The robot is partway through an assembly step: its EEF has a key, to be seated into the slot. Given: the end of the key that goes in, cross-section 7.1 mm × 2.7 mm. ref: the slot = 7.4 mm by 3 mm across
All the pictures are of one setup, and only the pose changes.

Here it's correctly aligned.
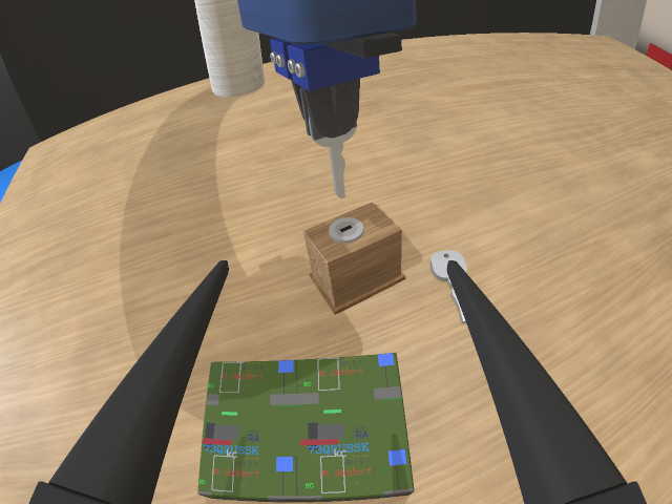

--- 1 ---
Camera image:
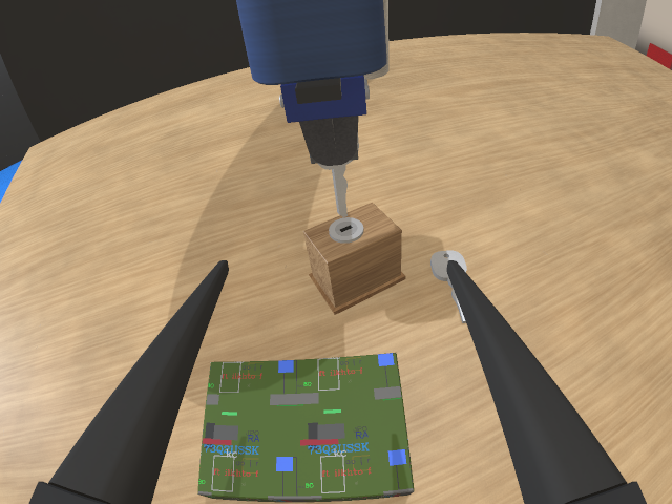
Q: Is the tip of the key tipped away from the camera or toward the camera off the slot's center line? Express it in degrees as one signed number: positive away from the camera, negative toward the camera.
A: 0
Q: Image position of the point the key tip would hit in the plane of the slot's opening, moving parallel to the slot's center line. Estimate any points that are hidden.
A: [346, 228]
